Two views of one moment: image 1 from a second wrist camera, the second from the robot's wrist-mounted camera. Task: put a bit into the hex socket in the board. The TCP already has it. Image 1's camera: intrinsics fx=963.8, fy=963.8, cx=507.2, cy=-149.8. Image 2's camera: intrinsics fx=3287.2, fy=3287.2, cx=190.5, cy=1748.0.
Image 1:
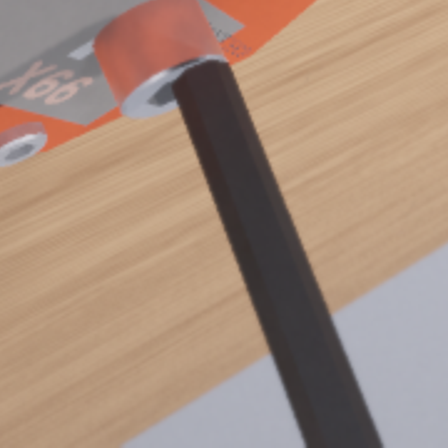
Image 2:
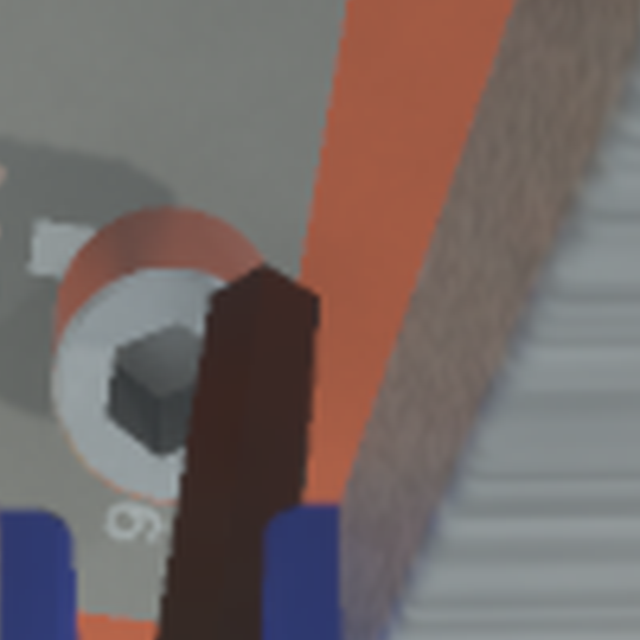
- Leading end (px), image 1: [199, 71]
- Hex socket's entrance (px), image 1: [177, 89]
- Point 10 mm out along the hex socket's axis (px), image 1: [213, 165]
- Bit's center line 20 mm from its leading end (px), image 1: [265, 243]
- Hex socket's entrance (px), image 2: [169, 391]
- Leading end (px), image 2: [264, 324]
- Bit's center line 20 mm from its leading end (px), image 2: [244, 486]
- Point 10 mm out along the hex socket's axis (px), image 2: [170, 472]
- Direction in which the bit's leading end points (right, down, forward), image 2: [0.06, -0.70, 0.71]
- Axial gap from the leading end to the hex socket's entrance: 1.3 mm
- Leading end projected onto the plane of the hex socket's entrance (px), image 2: [263, 314]
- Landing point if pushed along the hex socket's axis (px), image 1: [194, 61]
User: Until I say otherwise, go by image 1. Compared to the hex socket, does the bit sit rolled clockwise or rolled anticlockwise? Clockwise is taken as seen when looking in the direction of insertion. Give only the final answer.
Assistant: Anticlockwise
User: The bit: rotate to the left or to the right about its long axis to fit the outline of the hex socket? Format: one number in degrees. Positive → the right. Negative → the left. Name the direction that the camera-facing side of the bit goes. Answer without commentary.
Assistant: 9.5
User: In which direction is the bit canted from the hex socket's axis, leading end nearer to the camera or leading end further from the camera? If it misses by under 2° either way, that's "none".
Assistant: none
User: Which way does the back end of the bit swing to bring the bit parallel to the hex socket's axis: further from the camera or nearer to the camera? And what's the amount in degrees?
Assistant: 1.1° nearer
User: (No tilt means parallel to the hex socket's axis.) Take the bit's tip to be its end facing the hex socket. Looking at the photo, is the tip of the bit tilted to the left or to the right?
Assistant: To the right.
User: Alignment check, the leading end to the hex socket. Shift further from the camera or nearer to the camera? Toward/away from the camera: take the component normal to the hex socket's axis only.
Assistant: Further
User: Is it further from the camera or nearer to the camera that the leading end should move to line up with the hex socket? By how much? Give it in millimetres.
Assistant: 5.7 mm further
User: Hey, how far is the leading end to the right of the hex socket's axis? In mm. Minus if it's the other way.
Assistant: 2.9
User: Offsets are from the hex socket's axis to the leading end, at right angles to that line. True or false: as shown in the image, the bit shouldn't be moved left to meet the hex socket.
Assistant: False
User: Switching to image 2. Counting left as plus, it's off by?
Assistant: -5.2 mm
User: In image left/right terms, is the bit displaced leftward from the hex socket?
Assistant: No
